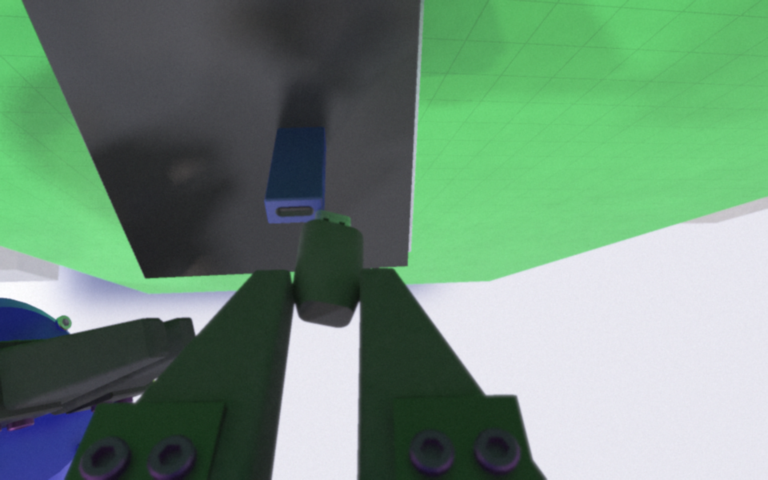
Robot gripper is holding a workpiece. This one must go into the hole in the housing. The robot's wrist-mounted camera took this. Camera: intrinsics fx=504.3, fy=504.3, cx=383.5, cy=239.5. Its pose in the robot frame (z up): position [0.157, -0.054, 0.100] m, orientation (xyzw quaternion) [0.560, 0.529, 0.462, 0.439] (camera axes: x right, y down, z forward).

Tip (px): (333,216)
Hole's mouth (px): (294,211)
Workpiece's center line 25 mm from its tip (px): (326,298)
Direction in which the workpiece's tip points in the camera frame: [-0.03, -0.66, 0.75]
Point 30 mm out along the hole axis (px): (284,313)
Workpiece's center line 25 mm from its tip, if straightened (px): (332,298)

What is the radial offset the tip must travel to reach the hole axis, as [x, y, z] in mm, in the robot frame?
[-1.8, -8.5, -1.0]

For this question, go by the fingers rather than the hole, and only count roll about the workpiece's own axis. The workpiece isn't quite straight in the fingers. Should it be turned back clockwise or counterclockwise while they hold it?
It should be turned back counterclockwise, 18.7 degrees.

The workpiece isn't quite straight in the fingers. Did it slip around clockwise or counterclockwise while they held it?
It slipped around clockwise, 18.7 degrees.

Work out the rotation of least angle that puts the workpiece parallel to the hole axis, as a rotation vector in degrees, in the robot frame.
[-2, 0, -2]

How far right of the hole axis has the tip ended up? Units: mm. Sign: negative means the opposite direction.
+8.7

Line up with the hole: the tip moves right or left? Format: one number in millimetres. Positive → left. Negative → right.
+8.7

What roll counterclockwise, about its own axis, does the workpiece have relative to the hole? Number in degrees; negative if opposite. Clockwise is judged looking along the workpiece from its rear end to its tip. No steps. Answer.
-18.7

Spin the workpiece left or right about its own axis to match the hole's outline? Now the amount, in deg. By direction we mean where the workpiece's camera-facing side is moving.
Left, 18.7°

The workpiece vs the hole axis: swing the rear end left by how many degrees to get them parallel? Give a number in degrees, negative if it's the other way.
-2.5

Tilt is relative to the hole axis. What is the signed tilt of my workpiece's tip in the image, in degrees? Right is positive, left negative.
2.5°
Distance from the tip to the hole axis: 8.7 mm
